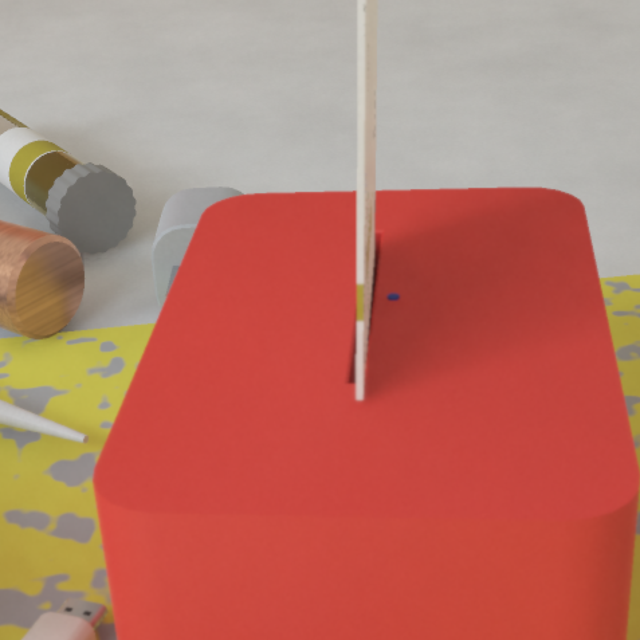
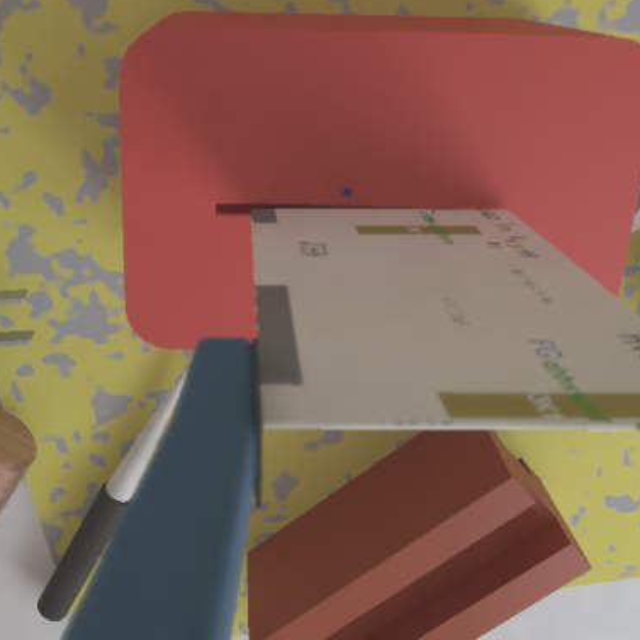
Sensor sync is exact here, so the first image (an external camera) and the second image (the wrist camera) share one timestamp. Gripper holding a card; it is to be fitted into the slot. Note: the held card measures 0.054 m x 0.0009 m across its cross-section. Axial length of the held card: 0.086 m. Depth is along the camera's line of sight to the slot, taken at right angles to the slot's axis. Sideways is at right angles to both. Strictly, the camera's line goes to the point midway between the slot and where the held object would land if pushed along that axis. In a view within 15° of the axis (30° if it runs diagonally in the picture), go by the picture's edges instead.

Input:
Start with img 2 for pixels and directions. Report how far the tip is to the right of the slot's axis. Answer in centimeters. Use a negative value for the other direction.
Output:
+0.62
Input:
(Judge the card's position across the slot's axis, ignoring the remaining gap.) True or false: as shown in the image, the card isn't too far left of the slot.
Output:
True
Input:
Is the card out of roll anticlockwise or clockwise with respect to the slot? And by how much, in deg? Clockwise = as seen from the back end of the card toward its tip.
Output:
1.2° anticlockwise
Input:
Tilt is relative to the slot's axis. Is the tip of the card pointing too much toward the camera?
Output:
No
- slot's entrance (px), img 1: [366, 298]
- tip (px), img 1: [366, 315]
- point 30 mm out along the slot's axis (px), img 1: [360, 119]
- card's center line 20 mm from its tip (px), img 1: [367, 196]
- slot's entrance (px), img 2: [345, 211]
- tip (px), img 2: [378, 210]
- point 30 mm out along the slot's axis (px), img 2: [368, 263]
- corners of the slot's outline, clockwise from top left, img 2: [216, 204], [475, 209], [474, 219], [216, 213]
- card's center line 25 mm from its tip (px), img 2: [402, 247]
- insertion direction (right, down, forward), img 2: [0.00, -0.33, 0.95]
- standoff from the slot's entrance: 0.03 cm
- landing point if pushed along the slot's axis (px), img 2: [378, 210]
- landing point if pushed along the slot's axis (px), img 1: [366, 317]
